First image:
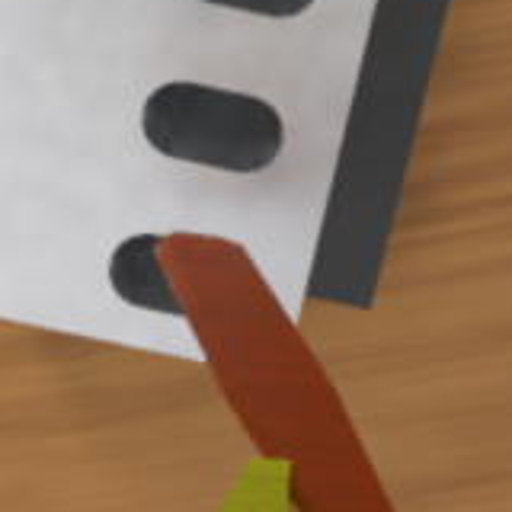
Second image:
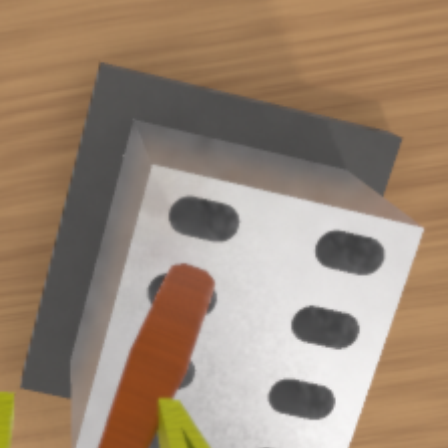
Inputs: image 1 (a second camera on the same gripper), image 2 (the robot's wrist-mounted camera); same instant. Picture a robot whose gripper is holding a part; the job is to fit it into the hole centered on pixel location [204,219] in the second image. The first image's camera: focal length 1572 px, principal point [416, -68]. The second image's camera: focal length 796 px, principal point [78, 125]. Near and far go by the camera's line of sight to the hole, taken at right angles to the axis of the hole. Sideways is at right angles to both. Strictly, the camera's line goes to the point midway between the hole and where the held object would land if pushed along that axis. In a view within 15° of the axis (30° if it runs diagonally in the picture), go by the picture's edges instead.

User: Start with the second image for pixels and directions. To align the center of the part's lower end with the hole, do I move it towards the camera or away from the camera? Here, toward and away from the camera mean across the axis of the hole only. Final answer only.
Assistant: Towards

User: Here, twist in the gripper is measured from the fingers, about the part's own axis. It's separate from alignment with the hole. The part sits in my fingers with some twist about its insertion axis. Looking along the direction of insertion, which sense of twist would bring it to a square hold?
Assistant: Counterclockwise

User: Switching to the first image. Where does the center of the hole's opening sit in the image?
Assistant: [178, 277]

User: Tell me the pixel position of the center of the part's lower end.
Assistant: [195, 241]

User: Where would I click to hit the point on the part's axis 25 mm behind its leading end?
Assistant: [240, 321]

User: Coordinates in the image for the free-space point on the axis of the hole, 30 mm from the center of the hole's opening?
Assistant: [141, 391]

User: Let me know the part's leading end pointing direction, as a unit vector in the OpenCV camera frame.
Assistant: [-0.32, -0.16, 0.93]

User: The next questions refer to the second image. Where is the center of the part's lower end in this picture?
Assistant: [194, 270]

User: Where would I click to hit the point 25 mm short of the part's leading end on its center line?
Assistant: [175, 317]

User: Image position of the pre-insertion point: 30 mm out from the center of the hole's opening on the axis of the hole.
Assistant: [227, 264]

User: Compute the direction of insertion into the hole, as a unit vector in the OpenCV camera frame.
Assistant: [-0.01, -0.20, 0.98]

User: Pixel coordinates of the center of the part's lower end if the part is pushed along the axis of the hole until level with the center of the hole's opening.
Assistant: [188, 254]

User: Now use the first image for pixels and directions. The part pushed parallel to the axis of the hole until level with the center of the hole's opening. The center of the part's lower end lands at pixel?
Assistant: [205, 209]
